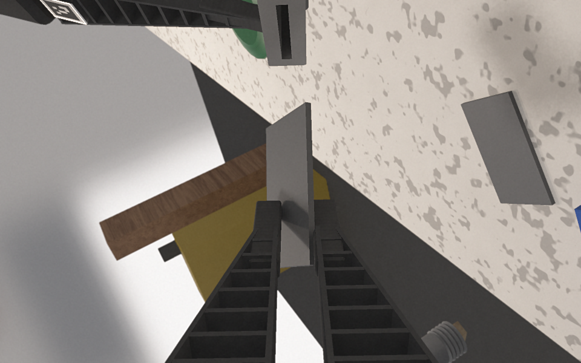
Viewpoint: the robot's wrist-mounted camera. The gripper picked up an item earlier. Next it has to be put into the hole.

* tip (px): x=286, y=116
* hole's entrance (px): x=284, y=34
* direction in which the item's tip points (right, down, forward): [-0.02, -0.98, 0.19]
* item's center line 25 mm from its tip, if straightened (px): x=287, y=177
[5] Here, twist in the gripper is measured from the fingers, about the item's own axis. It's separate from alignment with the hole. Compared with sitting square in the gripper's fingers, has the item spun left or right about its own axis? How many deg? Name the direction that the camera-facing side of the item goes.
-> 28° right
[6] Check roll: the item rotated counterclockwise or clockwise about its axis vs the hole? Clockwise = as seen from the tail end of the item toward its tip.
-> clockwise
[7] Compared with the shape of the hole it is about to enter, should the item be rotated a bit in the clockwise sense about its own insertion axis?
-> No
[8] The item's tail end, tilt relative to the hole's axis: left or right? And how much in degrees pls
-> 0°
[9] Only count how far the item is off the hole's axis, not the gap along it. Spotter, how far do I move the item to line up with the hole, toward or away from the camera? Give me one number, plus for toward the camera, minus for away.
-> +30 mm
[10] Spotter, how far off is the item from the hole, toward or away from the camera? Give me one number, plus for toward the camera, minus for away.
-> -30 mm
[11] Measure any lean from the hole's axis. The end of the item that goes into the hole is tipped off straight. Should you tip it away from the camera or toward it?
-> away
